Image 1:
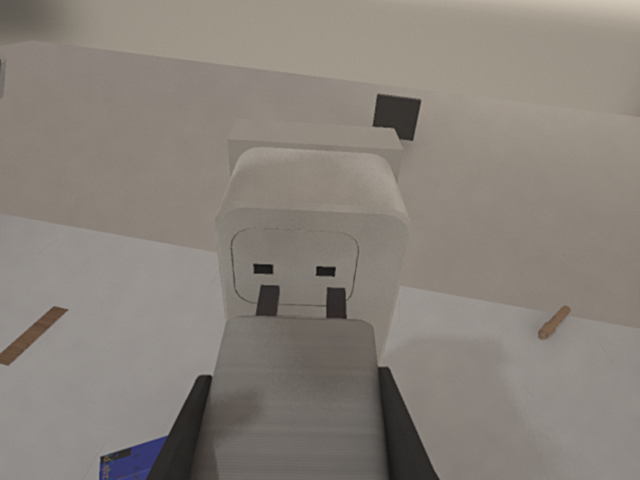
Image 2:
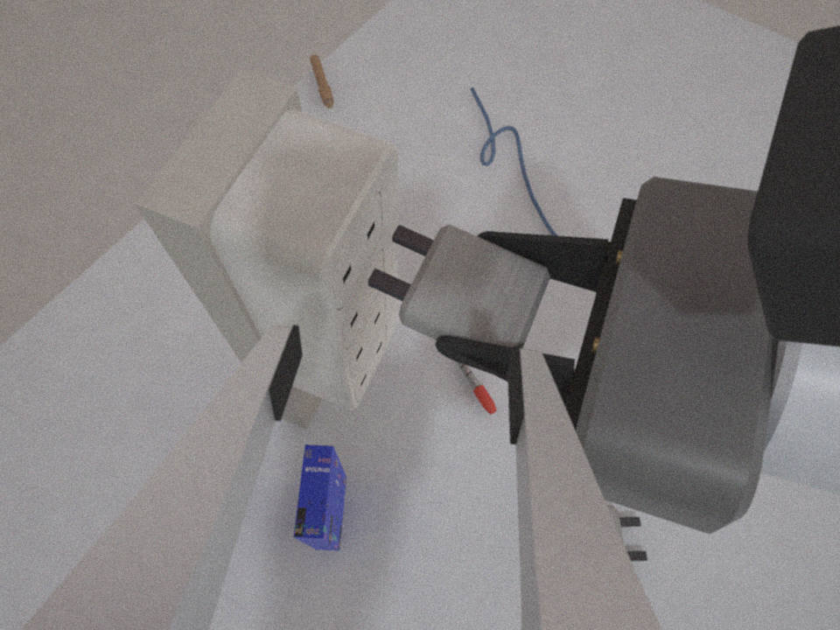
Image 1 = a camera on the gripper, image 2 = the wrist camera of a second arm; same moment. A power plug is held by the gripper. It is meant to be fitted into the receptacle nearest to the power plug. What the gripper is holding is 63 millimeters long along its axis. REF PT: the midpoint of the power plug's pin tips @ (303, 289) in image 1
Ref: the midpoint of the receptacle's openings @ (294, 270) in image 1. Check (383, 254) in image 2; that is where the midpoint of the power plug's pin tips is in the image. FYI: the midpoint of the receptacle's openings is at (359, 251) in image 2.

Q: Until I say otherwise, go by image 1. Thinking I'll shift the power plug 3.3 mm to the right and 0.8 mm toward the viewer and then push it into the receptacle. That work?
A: Not yet. That move goes the wrong way. Swing the power plug's back end 6° toward the viewer, pivoting on its tip. Move the power plug 3.3 mm to the left and 0.8 mm toward the viewer. Then push it straight in.
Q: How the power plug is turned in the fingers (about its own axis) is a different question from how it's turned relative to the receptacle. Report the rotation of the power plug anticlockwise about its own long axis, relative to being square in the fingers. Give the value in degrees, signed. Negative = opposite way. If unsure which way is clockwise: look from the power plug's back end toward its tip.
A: -2
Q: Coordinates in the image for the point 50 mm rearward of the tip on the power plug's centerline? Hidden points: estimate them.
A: (293, 445)
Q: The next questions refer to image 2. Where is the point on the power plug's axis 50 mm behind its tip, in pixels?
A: (499, 307)
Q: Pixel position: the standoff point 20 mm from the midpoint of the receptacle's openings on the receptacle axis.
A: (406, 269)
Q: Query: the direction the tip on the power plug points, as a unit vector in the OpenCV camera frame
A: [-0.91, -0.42, 0.06]
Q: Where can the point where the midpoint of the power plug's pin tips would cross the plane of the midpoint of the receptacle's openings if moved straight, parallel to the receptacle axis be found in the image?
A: (362, 246)
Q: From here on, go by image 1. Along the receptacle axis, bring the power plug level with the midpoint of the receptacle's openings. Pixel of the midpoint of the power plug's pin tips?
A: (303, 272)
